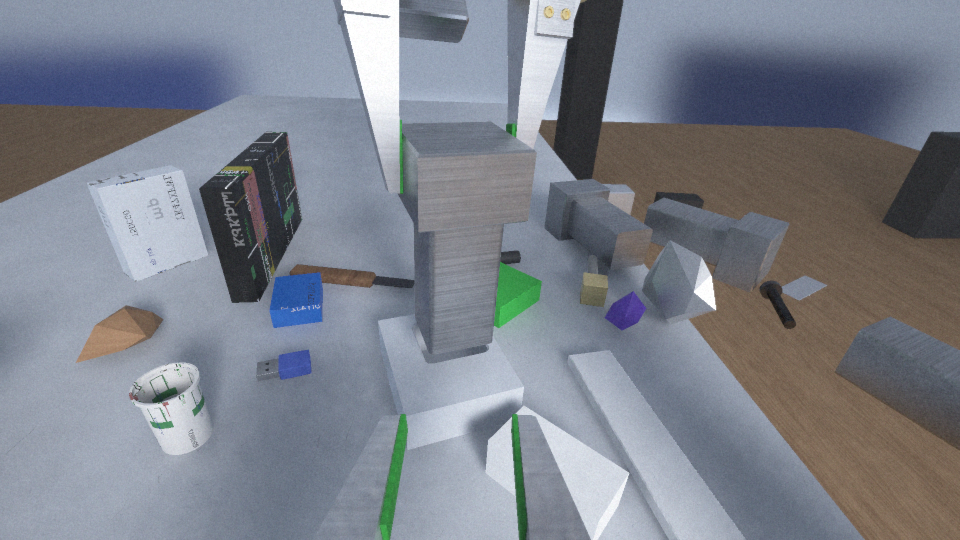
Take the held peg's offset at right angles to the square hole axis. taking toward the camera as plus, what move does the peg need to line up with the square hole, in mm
-12.4 mm
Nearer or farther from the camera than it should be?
nearer
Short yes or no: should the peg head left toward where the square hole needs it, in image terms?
Yes
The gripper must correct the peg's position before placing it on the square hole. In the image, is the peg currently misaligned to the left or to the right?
To the right
